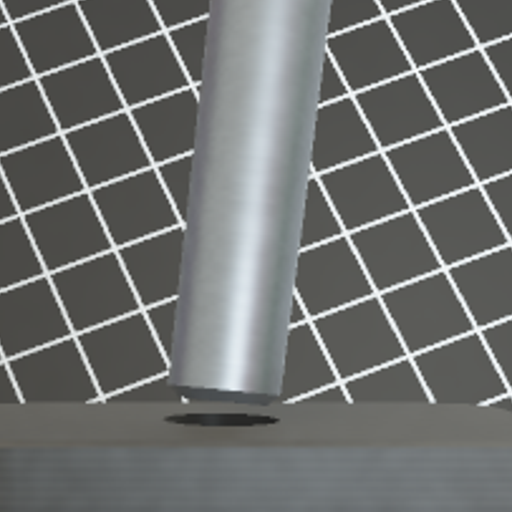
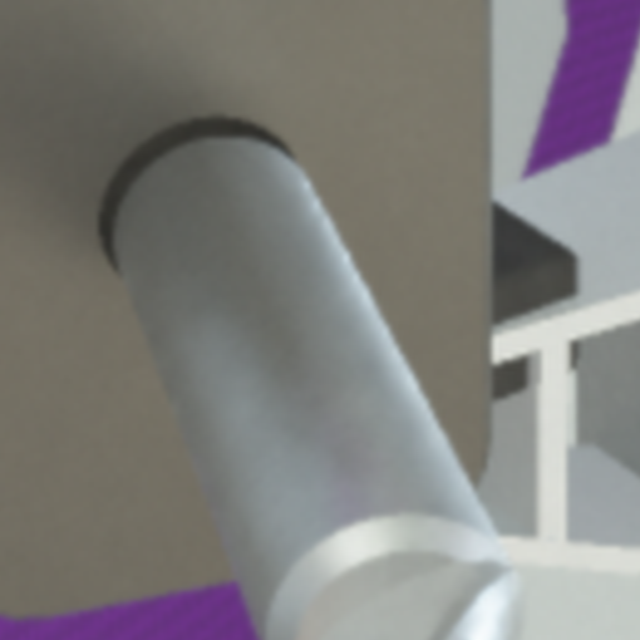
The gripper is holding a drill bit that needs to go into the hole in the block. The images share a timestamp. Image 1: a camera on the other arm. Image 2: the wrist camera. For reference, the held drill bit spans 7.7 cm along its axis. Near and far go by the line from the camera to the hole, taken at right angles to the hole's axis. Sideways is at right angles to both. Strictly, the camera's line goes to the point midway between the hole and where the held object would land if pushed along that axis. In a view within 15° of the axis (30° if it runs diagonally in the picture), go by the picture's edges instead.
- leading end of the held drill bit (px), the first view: [222, 401]
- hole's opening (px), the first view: [221, 419]
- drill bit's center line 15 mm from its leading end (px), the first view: [247, 187]
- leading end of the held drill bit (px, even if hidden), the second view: [211, 223]
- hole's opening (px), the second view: [200, 210]
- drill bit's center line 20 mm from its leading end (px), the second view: [308, 437]
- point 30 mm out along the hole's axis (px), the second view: [432, 608]
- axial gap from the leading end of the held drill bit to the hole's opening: 1 mm
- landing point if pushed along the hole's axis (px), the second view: [203, 208]
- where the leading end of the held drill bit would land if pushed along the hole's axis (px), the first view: [221, 419]
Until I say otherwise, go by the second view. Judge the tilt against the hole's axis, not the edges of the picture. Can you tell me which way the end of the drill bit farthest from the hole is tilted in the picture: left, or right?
Left
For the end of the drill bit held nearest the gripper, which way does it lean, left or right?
left
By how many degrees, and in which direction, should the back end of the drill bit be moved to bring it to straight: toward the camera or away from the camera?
7°, away from the camera
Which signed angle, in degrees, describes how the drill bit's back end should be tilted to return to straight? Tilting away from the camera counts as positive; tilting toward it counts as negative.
+7°
